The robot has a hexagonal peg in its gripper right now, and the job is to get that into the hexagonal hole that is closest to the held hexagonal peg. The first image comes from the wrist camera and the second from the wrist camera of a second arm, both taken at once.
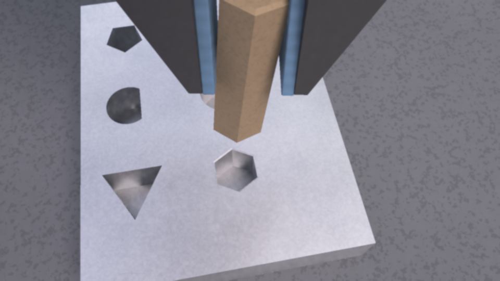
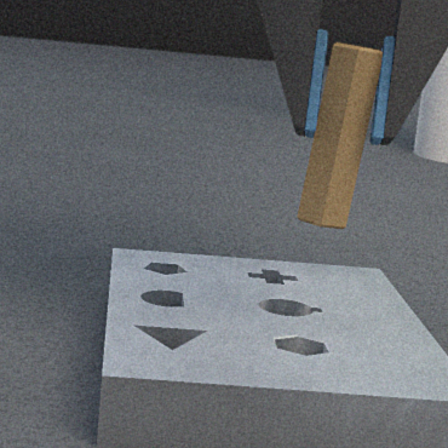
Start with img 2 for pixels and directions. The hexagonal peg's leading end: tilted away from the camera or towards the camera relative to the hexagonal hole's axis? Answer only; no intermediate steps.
Towards
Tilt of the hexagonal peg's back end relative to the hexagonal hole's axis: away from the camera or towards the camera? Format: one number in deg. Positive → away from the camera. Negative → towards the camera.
3
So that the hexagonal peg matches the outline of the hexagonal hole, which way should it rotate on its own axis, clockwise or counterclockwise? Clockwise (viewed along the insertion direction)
Counterclockwise
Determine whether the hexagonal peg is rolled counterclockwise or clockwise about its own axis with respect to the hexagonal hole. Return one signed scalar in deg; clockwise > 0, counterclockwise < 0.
11
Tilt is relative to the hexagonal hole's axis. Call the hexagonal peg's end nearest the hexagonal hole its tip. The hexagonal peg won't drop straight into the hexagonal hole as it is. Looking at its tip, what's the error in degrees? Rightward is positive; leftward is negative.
-5°
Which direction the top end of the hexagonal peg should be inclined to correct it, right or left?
It should be inclined to the left.
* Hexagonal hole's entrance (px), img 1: [235, 169]
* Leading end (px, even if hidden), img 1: [237, 120]
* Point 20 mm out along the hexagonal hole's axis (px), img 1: [234, 140]
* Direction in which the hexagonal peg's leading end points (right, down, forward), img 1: [-0.09, 0.50, 0.86]
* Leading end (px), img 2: [321, 222]
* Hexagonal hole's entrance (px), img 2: [301, 344]
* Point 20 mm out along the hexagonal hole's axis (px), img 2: [311, 266]
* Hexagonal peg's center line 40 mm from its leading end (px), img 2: [357, 54]
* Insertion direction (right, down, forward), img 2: [-0.08, 0.97, 0.24]
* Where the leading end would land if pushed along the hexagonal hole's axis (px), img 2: [305, 345]
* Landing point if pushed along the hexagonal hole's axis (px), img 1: [238, 169]
